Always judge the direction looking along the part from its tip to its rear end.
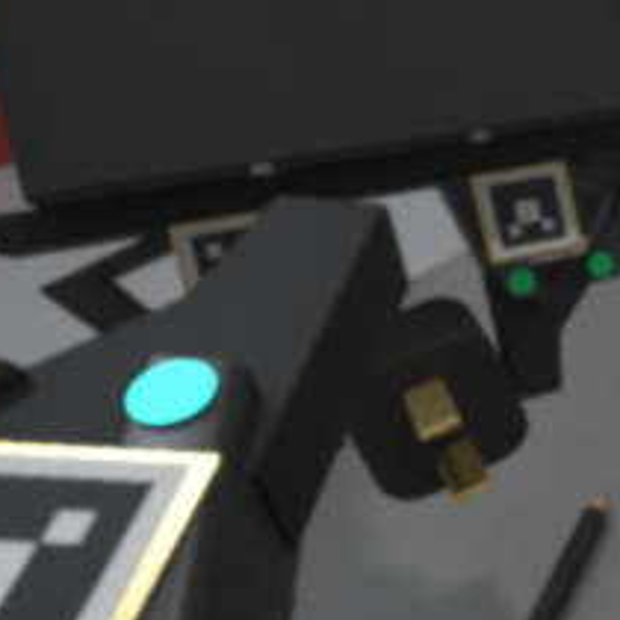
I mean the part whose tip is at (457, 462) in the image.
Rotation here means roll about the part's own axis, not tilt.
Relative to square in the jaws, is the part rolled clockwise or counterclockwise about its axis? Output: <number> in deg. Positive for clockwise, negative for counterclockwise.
-13
